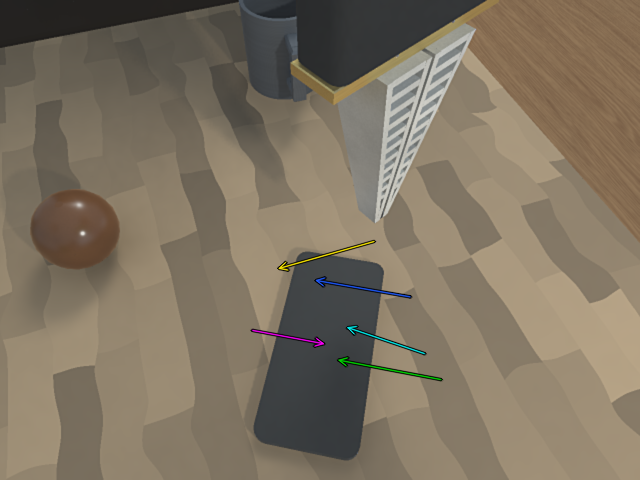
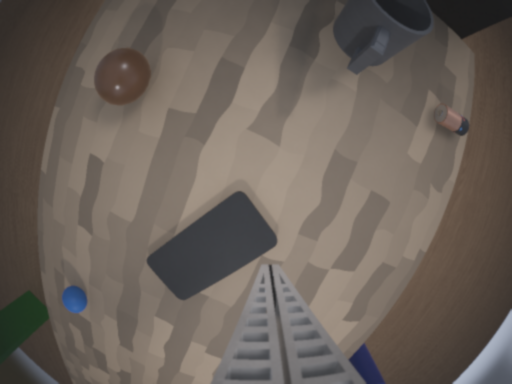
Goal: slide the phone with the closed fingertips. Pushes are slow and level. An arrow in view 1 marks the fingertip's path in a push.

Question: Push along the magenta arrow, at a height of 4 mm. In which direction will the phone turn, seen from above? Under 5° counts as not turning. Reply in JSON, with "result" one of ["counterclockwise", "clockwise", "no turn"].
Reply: {"result": "no turn"}
